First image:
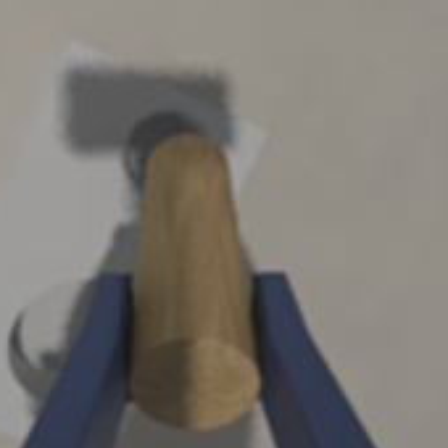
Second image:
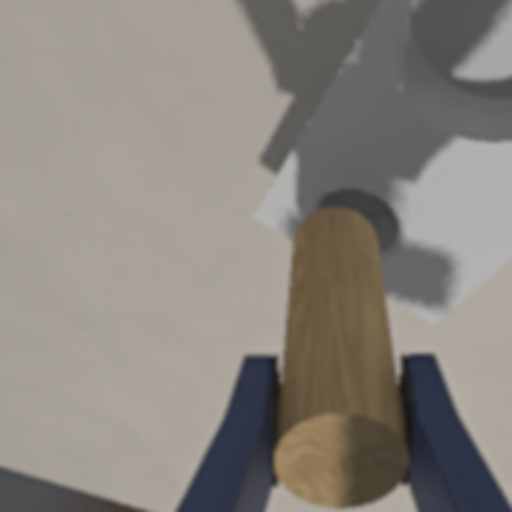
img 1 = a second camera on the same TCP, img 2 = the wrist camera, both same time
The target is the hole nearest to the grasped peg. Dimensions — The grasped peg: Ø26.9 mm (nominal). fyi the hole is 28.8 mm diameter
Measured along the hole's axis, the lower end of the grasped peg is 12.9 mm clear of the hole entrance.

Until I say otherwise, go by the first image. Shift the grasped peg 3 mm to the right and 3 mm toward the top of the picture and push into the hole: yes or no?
No. That move goes the wrong way. Tilt the grasped peg's rear end 16.8° to the right and 14.8° toward the top of the picture, pivoting on its tip. Move the grasped peg 3 mm to the left and 3 mm toward the top of the picture. Then push it straight in.
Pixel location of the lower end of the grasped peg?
[188, 171]
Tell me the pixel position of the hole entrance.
[167, 155]
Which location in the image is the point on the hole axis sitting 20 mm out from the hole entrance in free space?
[185, 170]
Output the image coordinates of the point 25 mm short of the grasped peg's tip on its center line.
[189, 214]
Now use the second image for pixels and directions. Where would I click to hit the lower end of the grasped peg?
[335, 245]
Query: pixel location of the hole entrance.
[355, 227]
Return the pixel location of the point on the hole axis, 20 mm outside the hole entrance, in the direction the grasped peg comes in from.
[338, 268]
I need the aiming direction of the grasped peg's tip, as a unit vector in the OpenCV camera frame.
[0.01, -0.49, 0.87]
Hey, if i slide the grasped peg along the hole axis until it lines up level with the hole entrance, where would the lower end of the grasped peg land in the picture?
[346, 219]
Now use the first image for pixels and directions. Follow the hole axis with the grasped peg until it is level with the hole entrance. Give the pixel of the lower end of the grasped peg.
[176, 162]
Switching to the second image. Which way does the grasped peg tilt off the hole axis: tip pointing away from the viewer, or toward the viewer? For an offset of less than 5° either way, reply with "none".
away
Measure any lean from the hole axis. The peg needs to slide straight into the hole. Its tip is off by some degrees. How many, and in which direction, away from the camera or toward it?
19.3 degrees, away from the camera.
